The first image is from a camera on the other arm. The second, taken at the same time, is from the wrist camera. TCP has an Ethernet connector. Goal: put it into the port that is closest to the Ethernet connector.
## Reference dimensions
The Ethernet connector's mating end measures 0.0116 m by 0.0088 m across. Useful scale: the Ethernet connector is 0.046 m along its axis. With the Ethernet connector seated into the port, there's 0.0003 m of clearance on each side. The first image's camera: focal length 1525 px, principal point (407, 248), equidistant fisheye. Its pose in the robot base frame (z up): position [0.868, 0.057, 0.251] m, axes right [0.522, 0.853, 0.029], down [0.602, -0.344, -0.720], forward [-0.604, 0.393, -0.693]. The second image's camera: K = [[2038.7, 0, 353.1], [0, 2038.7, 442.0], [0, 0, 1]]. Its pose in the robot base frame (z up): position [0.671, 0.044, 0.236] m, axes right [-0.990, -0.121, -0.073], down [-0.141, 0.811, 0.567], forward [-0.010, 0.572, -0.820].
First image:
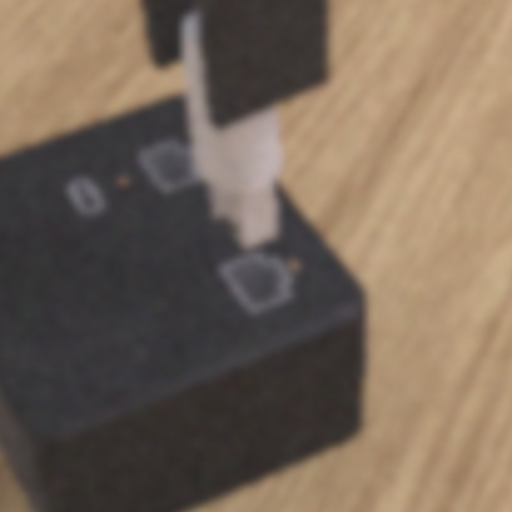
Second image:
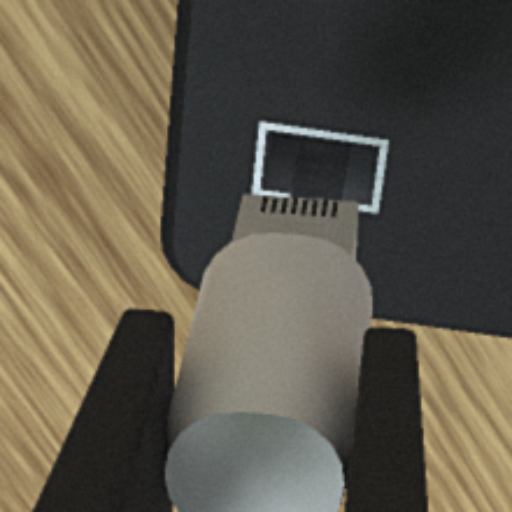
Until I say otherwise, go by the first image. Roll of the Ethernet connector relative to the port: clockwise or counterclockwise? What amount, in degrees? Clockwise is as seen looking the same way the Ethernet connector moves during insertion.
4° counterclockwise

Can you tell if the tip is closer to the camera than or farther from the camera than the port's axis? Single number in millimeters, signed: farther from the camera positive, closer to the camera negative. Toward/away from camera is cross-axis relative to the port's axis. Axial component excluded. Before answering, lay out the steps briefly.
The first image: tip at (244, 225), port at (255, 282)
The second image: tip at (300, 226), port at (319, 167)
Let g be the gap along the axis, d the offset away from the first image's camera, and s the offset to the right in the first image
s ≈ -1.4 mm
In the first image it looks 10.8 mm out along the axis: 0.71 g + 0.71 d = 10.8
In the second image it looks -0.8 mm across the axis (right is positive): 0.93 d - 0.37 s = -0.8
Solving: g = 16.6 mm, d = -1.4 mm
So: -1.4
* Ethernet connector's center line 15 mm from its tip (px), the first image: (238, 165)
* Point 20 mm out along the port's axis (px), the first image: (250, 206)
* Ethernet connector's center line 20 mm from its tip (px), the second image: (282, 324)
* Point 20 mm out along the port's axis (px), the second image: (302, 259)
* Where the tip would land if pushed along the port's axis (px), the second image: (314, 151)
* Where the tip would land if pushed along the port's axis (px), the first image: (248, 287)
